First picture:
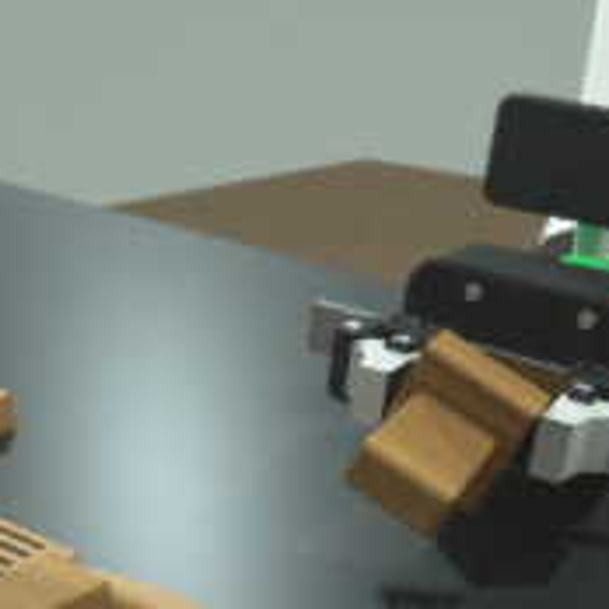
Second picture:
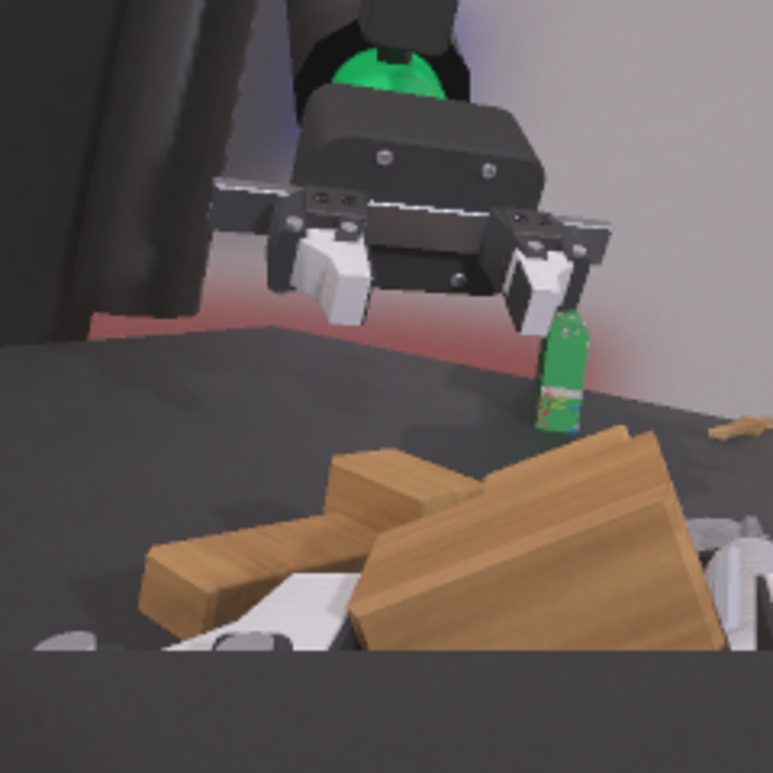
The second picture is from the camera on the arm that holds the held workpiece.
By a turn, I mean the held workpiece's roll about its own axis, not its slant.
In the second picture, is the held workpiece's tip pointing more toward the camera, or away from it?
Away

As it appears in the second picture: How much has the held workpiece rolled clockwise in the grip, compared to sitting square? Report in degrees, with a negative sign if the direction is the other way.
-19.7

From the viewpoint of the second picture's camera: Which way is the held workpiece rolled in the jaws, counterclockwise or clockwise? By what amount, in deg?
Counterclockwise, 19.7 degrees
